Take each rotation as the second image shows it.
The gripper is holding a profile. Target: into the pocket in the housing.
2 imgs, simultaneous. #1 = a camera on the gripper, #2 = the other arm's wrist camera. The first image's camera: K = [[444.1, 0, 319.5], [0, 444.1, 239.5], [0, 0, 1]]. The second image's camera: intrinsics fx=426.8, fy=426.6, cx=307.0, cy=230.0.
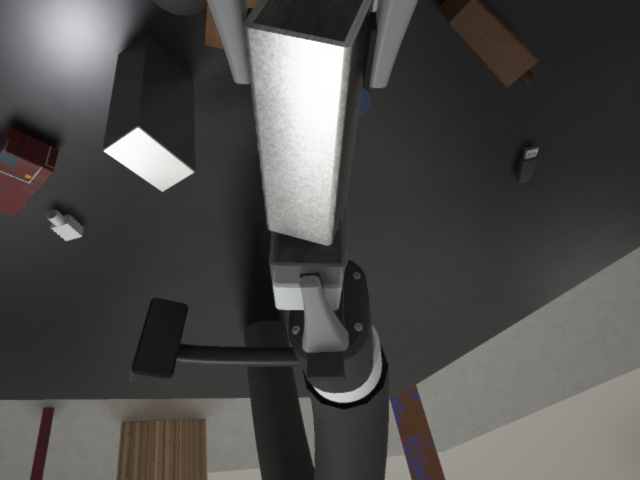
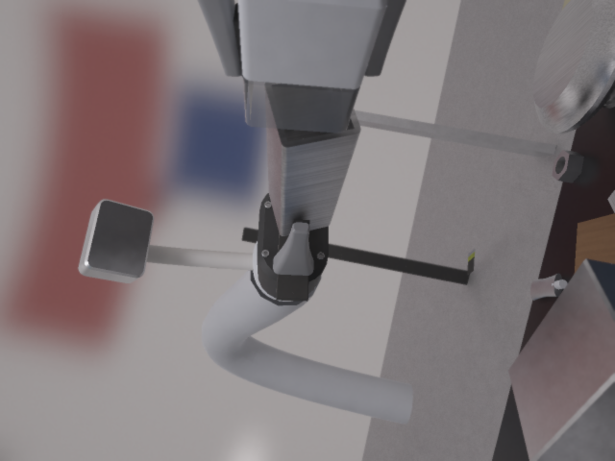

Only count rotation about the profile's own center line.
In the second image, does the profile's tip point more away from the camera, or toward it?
toward
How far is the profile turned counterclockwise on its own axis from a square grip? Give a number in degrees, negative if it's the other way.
16
